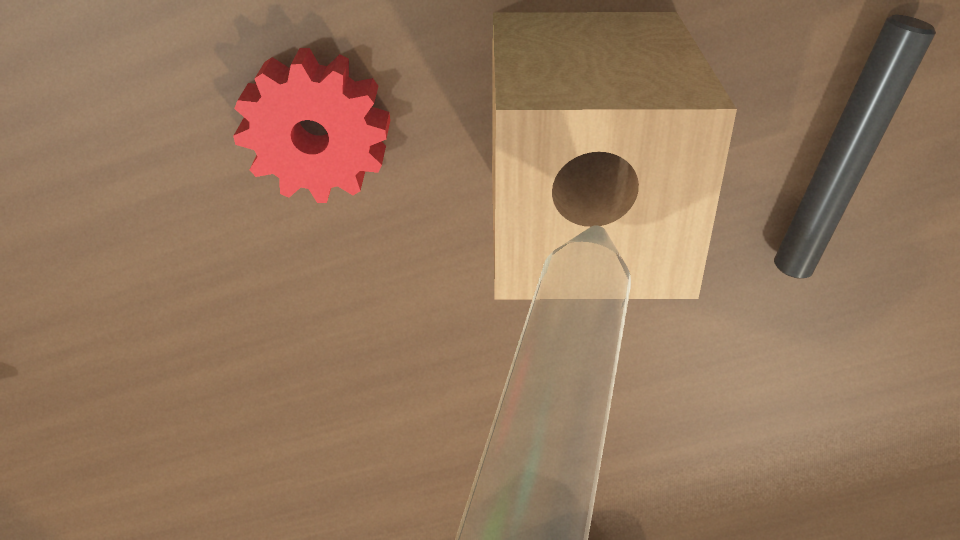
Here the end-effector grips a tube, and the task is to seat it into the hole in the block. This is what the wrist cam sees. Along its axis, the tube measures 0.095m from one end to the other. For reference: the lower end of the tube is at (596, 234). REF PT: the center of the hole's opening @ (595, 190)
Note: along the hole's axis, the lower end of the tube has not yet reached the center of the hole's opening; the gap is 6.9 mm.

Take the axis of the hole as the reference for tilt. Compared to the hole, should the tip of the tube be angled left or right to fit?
Left.

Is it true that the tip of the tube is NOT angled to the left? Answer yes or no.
yes

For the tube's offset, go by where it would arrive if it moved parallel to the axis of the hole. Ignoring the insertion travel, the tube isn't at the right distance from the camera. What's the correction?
Bring it closer to the camera.

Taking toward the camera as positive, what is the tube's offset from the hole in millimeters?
-4.3 mm
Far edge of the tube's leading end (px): (598, 242)
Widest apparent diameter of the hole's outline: 88 px
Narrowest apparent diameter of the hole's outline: 74 px
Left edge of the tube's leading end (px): (586, 235)
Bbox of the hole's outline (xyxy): [552, 152, 638, 226]
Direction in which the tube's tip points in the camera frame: [0.25, -0.59, 0.77]
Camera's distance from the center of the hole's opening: 13.7 cm
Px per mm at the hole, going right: 5.9
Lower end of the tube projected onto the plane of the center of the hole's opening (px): (592, 212)
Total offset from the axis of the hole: 4.5 mm
